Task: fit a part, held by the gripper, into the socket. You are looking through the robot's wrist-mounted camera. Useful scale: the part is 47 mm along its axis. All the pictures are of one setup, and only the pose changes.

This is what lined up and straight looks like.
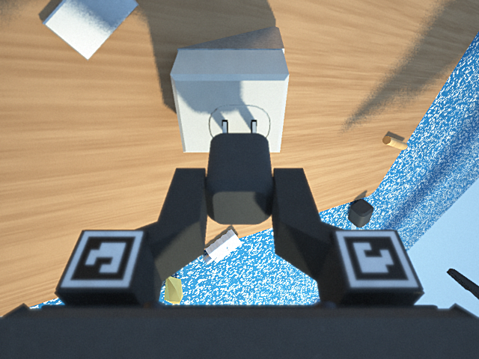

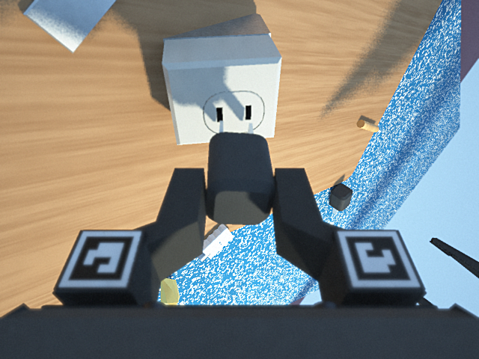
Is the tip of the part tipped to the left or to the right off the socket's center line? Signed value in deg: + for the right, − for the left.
5

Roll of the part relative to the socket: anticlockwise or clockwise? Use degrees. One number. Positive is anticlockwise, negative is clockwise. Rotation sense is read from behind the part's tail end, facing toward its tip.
-7
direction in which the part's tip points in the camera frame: [-0.04, -0.70, 0.71]

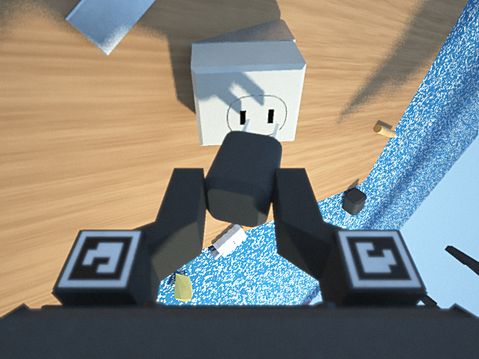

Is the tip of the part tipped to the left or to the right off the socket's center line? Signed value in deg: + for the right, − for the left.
20

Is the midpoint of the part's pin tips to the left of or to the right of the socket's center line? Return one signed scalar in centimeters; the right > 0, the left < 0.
0.16

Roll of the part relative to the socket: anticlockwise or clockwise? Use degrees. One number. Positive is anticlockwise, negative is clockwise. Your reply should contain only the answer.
0
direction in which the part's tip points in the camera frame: [0.26, -0.70, 0.66]

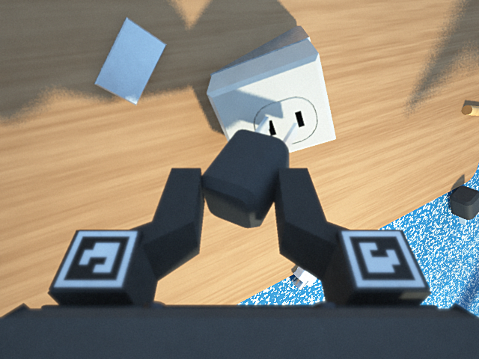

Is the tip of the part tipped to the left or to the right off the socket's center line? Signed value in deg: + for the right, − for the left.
30

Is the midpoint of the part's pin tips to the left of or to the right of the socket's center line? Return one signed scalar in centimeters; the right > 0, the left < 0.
-0.17

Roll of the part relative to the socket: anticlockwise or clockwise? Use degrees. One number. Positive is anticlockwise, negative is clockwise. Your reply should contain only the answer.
-16
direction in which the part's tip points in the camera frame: [0.47, -0.70, 0.54]

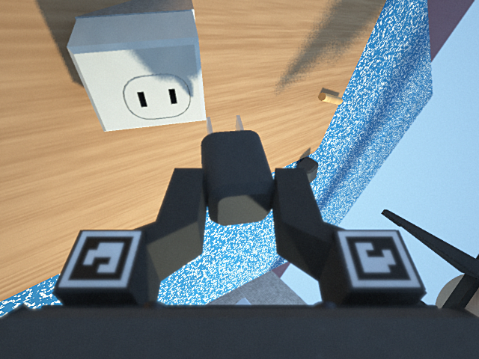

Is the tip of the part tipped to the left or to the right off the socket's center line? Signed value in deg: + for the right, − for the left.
0

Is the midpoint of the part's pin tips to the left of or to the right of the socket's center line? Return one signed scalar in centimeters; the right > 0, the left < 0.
2.60

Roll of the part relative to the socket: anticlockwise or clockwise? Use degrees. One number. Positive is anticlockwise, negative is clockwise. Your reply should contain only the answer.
-3
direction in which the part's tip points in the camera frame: [-0.18, -0.76, 0.63]

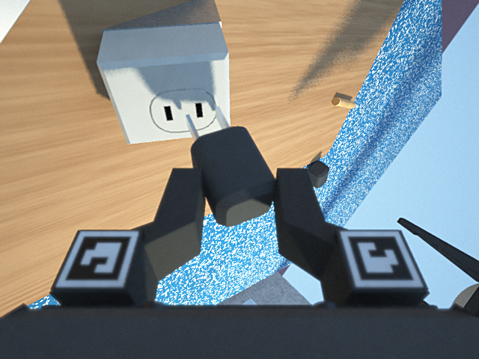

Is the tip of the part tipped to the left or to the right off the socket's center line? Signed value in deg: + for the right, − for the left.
-14

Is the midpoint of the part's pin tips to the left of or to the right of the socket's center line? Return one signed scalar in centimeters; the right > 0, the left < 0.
0.74

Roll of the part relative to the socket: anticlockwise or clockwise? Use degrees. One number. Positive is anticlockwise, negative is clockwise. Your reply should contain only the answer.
0
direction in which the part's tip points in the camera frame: [-0.40, -0.79, 0.46]

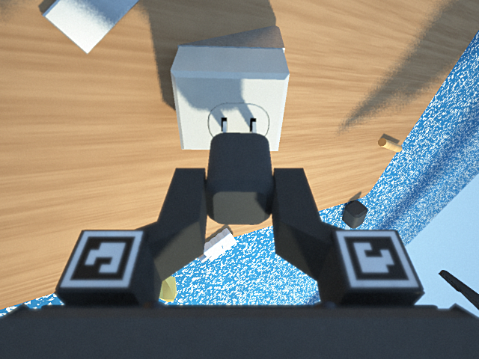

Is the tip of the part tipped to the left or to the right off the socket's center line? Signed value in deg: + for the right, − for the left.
0

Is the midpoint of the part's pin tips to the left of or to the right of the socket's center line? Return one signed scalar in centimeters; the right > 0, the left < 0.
0.04

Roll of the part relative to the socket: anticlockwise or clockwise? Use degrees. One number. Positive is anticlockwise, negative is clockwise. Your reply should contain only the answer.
0
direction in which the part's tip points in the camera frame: [0.00, -0.70, 0.71]
